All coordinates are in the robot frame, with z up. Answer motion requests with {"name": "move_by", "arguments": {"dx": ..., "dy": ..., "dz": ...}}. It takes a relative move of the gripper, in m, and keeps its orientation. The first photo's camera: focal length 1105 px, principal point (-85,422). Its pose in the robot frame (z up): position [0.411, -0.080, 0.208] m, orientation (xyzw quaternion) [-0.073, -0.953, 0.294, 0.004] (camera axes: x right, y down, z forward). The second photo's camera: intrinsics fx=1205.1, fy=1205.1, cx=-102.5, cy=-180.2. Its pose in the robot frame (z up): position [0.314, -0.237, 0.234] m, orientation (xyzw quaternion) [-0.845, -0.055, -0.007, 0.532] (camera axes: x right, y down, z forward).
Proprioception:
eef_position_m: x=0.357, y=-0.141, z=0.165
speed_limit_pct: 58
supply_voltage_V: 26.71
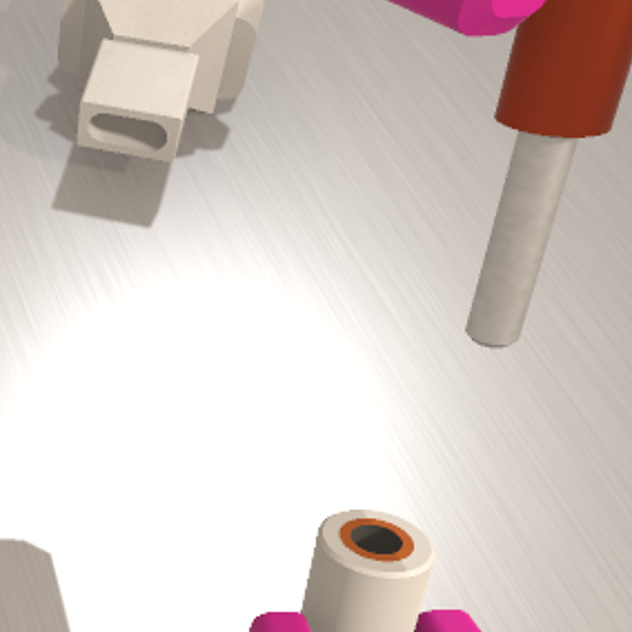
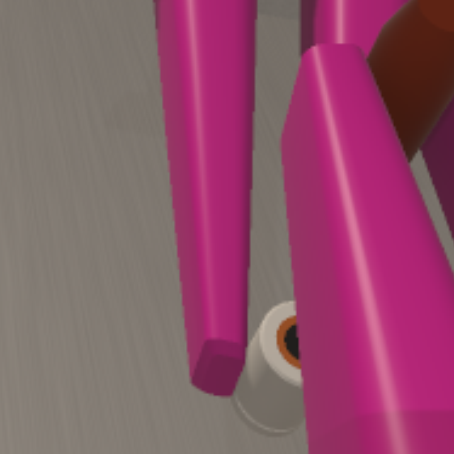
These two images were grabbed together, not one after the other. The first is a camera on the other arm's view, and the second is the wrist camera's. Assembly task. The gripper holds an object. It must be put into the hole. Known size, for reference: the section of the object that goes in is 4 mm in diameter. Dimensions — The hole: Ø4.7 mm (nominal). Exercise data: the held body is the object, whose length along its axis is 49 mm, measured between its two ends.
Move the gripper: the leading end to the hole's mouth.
{"name": "move_by", "arguments": {"dx": 0.005, "dy": 0.006, "dz": -0.022}}

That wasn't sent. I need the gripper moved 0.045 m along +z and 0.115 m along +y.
{"name": "move_by", "arguments": {"dx": 0.000, "dy": 0.115, "dz": 0.045}}
